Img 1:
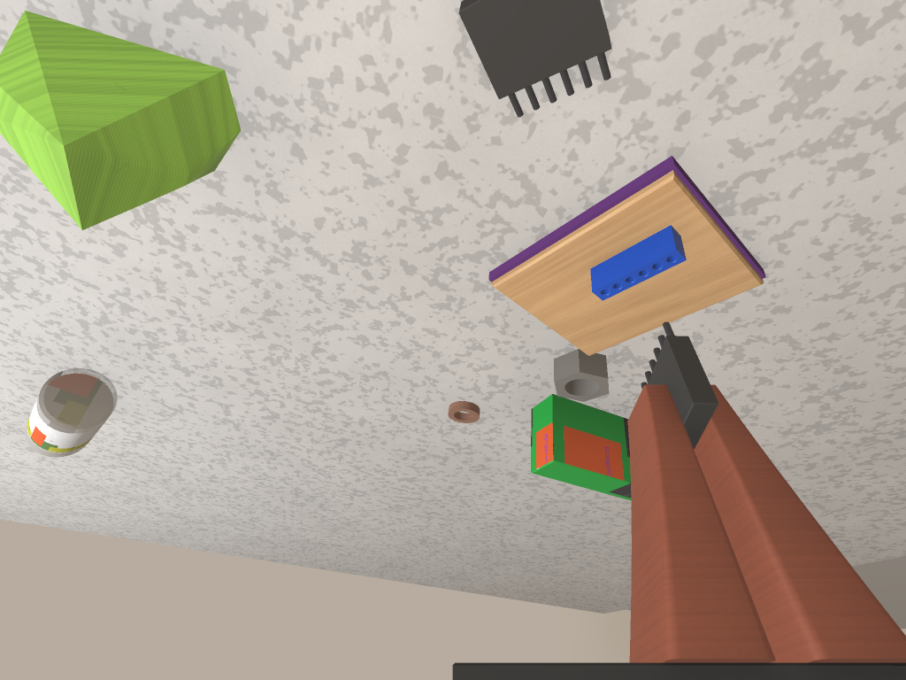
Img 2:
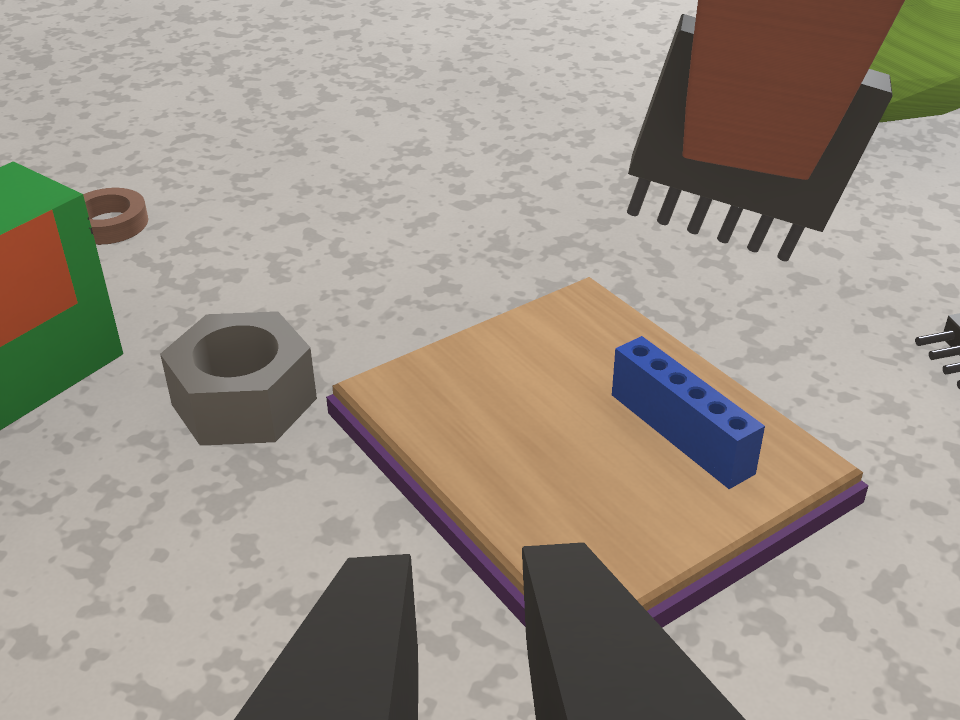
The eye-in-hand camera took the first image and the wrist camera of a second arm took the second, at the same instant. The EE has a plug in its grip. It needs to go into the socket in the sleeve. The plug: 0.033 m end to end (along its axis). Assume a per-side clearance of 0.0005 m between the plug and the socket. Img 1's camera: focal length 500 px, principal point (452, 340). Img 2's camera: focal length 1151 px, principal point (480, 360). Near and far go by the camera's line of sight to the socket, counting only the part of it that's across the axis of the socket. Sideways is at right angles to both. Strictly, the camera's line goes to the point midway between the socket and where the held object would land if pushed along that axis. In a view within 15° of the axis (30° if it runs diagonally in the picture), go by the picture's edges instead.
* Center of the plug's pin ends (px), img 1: (654, 355)
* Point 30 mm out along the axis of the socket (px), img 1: (647, 347)

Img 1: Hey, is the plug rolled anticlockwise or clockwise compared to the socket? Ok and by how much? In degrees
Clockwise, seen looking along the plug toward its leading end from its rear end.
43° anticlockwise

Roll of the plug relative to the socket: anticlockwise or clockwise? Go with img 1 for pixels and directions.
Anticlockwise
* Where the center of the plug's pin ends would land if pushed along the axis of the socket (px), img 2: (687, 391)
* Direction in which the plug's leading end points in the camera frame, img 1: [0.05, -0.66, 0.75]

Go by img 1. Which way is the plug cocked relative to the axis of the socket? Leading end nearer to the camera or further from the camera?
Further

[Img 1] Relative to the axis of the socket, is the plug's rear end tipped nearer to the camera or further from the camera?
Nearer
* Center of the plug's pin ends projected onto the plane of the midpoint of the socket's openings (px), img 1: (642, 276)

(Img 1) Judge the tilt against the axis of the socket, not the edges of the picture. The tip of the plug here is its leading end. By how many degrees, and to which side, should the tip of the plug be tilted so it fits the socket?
7° to the right

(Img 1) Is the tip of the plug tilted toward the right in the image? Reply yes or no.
no
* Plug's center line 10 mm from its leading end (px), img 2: (729, 184)
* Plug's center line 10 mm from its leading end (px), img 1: (662, 379)
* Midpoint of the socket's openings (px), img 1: (636, 276)
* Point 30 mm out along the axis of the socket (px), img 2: (705, 244)

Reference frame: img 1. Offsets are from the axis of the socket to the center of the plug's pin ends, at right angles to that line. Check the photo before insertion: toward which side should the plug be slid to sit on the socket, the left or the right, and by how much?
The left, 1.6 mm

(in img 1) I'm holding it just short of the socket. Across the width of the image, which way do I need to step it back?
To the left.
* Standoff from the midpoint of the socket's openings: 32.9 mm
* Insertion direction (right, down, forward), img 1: [0.10, -0.81, 0.57]
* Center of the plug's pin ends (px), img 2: (707, 235)
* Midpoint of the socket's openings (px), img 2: (687, 385)
